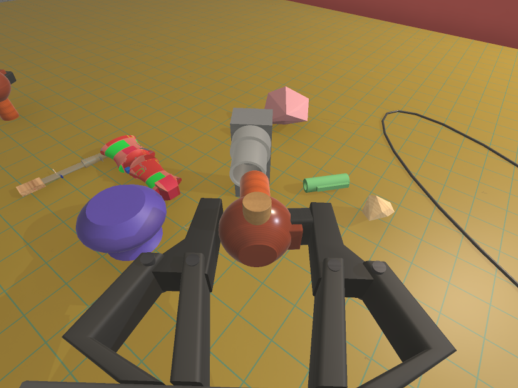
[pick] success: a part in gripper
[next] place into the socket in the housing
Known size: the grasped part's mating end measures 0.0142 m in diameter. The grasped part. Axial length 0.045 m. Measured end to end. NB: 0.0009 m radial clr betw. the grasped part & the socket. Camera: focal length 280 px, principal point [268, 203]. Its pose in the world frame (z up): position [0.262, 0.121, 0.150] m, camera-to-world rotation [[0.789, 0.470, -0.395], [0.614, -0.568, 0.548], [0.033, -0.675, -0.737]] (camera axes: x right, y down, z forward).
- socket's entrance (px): [247, 175]
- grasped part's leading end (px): [254, 181]
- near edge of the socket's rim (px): [248, 164]
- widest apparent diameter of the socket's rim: 30 px
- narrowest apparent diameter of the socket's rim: 22 px
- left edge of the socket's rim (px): [232, 174]
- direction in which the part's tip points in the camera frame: [-0.07, -0.69, 0.72]
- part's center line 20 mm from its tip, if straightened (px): [251, 212]
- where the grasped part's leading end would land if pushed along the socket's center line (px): [255, 166]
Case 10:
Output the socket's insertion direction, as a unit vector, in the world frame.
[-0.60, 0.80, 0.00]
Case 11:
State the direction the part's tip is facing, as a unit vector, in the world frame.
[-0.66, 0.75, -0.06]
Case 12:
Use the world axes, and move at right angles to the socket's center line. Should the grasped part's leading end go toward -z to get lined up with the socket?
yes
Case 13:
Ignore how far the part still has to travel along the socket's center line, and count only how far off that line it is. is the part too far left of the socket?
no
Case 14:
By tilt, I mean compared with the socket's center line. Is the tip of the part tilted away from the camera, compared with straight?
Yes
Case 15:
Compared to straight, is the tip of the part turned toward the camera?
No
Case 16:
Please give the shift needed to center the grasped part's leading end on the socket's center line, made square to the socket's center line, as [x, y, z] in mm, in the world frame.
[-3.4, -2.5, -6.7]
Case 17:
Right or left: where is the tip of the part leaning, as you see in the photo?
left
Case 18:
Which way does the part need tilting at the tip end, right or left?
Right
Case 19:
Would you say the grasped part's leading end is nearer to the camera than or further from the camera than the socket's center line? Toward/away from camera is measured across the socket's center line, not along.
nearer
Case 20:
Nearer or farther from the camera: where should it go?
farther
